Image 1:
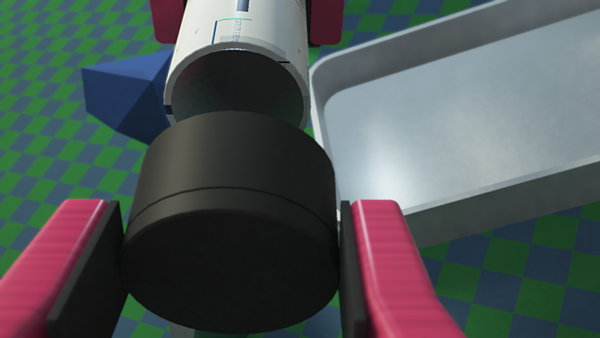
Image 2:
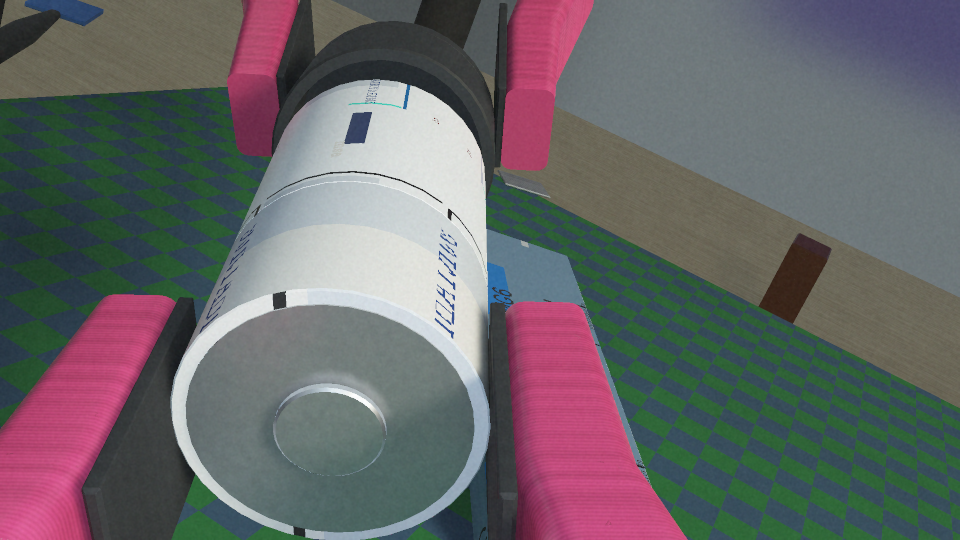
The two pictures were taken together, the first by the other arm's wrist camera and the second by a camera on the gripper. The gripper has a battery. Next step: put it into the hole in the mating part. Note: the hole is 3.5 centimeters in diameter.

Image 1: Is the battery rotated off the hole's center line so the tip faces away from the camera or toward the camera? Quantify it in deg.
toward, 6°

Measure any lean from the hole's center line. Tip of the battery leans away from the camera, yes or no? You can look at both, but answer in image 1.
No

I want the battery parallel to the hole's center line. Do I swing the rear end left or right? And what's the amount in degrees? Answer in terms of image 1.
0°

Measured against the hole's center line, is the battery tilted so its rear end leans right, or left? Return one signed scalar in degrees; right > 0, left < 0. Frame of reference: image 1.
0

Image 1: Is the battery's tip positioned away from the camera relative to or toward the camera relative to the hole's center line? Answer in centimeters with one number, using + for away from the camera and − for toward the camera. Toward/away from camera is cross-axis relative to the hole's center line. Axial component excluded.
-0.3
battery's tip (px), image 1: (237, 107)
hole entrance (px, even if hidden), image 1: (239, 182)
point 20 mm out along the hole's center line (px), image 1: (245, 117)
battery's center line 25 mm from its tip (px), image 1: (243, 50)
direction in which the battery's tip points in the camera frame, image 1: [0.02, 0.66, -0.75]
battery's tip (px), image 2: (380, 179)
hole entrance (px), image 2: (383, 158)
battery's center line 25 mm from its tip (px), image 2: (364, 257)
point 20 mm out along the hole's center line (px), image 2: (370, 197)
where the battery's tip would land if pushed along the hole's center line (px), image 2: (391, 142)
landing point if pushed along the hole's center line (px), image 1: (231, 172)

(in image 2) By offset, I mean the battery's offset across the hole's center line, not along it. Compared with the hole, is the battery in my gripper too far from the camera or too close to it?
It's too close to the camera.
